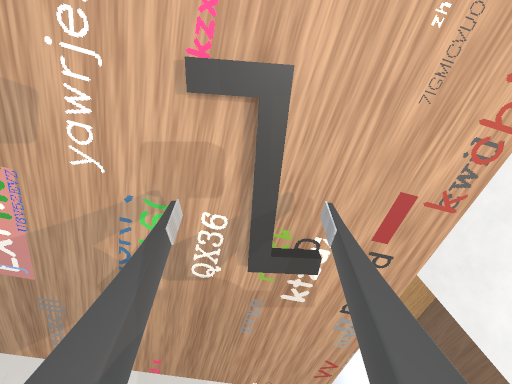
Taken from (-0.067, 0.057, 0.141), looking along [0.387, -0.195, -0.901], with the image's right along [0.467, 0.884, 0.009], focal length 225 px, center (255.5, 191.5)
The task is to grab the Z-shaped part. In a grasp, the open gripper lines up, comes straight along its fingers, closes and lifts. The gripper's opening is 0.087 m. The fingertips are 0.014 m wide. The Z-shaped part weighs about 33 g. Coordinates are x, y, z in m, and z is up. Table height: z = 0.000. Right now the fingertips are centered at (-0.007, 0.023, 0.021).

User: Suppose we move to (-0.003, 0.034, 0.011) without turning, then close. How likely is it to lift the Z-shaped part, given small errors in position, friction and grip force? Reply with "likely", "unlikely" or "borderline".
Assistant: borderline
